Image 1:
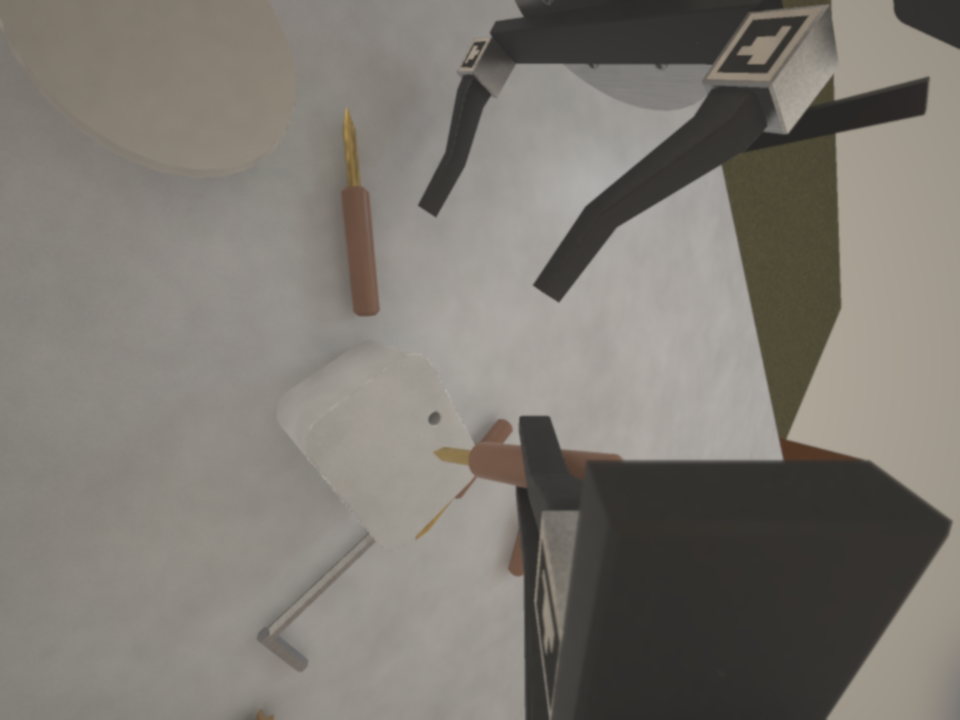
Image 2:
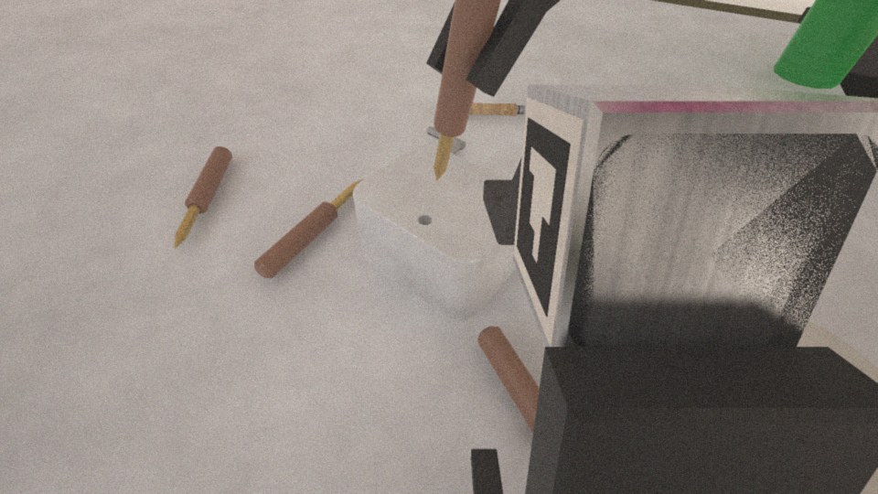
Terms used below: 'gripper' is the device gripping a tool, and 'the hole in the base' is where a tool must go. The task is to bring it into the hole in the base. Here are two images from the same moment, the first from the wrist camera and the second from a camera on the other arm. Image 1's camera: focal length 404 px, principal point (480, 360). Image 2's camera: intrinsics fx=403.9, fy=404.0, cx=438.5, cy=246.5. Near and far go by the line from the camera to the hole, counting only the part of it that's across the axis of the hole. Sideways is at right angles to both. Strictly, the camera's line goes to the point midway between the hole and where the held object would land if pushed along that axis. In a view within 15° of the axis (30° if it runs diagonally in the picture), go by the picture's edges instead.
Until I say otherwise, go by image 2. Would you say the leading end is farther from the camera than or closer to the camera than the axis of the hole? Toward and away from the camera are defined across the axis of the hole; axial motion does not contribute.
farther

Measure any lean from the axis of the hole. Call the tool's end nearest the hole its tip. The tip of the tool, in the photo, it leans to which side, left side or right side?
left

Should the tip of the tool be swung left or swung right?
It should be swung right.

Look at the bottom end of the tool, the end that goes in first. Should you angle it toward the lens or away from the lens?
toward

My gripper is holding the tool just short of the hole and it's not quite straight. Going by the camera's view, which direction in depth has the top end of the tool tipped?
Toward the camera

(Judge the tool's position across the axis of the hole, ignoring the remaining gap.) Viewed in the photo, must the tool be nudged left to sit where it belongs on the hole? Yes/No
Yes

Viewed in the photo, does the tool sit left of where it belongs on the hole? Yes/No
No
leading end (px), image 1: (433, 452)
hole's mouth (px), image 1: (435, 418)
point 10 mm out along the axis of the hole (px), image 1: (447, 425)
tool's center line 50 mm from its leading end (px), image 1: (513, 464)
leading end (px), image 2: (437, 180)
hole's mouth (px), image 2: (425, 219)
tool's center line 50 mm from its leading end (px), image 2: (457, 89)
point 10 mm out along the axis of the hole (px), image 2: (425, 202)
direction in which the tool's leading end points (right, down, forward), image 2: [-0.14, 0.47, 0.87]
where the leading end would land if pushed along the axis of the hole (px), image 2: (436, 202)
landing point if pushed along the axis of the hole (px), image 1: (417, 442)
